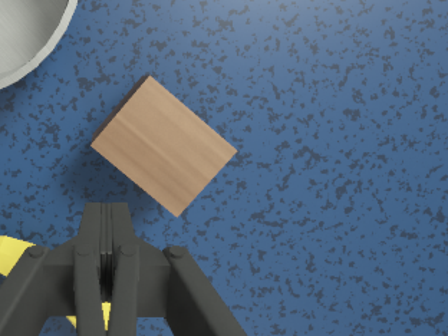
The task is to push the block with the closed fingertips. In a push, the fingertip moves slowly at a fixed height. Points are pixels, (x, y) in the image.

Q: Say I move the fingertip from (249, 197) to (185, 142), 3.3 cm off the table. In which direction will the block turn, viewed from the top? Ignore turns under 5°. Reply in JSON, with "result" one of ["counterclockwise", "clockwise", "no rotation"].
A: {"result": "counterclockwise"}
